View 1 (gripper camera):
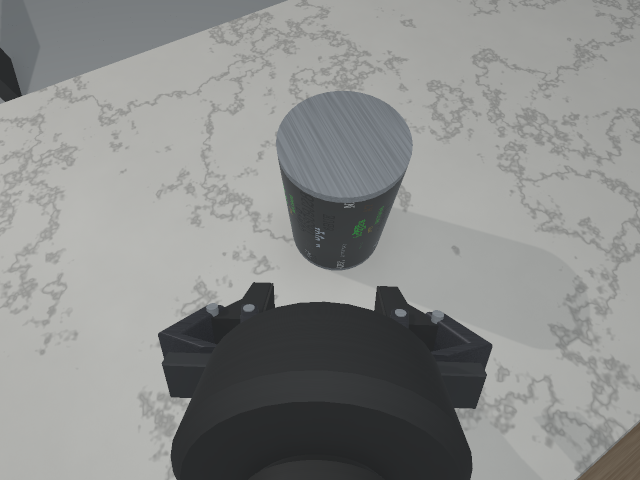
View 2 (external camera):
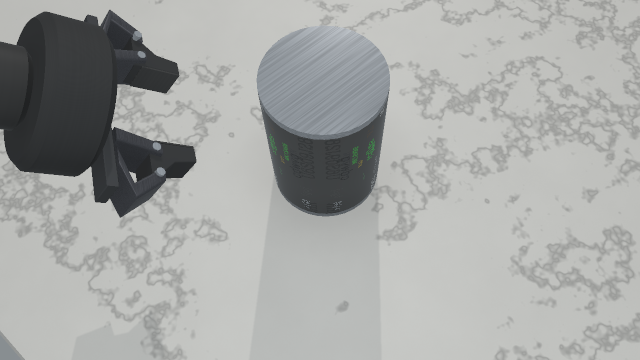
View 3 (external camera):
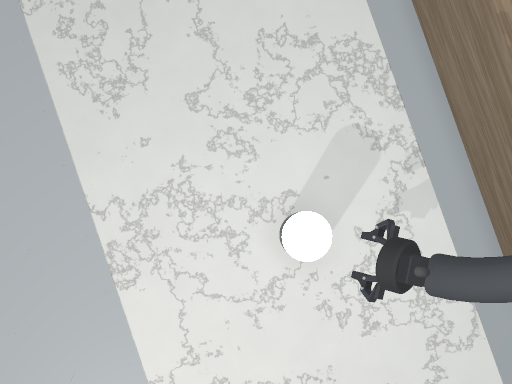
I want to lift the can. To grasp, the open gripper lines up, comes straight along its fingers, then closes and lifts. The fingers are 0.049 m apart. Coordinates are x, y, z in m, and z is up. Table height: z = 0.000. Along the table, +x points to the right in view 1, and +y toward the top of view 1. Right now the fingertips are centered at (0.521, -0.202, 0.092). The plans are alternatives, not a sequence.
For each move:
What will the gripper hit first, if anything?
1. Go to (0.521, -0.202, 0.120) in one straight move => Nothing
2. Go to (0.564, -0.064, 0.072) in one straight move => The can
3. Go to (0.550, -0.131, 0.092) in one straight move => The can
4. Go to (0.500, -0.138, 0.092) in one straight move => The can
